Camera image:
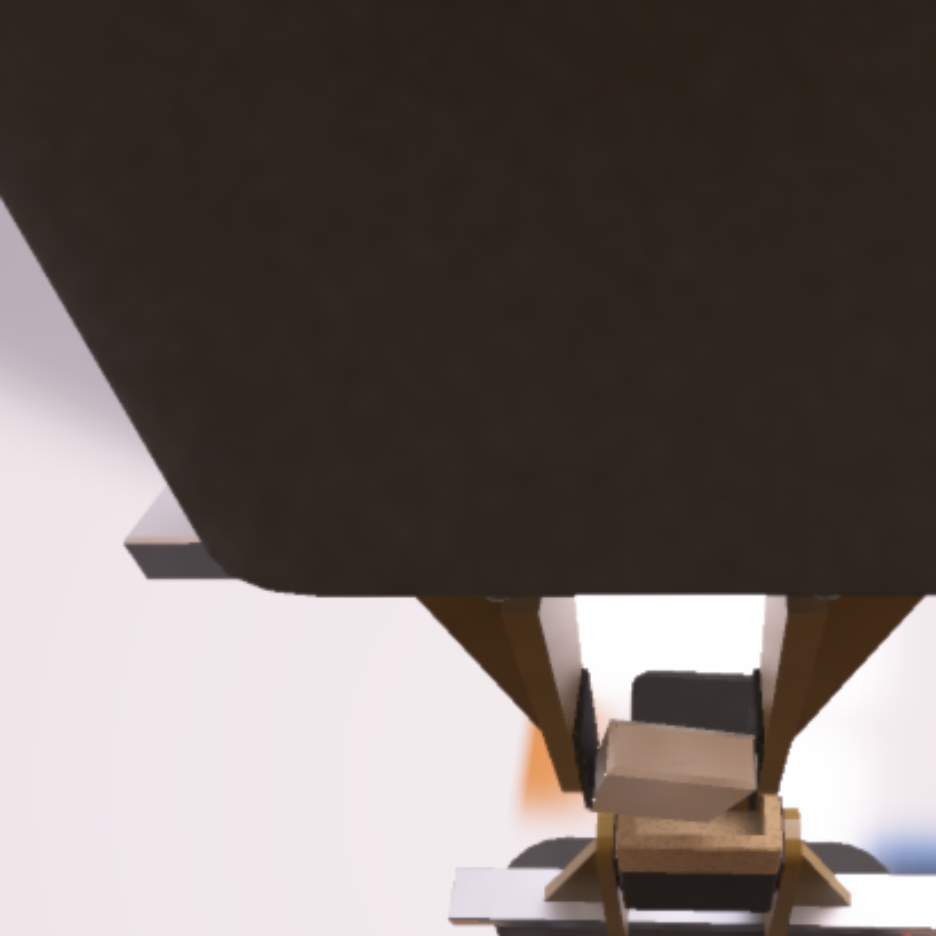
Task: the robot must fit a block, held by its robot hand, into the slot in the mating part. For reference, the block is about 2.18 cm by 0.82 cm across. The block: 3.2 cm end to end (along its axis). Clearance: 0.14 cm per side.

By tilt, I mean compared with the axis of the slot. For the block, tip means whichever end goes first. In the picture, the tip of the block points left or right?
left
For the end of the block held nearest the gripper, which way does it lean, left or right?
right
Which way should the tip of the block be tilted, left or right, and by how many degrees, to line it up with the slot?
Right, 11 degrees
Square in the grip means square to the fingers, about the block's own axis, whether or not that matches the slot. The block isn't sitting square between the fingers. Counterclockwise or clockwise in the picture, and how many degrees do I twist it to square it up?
Counterclockwise, 3°
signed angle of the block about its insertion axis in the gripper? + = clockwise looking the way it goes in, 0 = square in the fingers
+3°
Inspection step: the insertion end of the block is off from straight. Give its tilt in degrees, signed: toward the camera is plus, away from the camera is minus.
-26°
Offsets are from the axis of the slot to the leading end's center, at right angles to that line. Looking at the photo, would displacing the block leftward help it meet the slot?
No
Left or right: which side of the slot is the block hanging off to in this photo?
left
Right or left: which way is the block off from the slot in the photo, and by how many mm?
Left, 9 mm
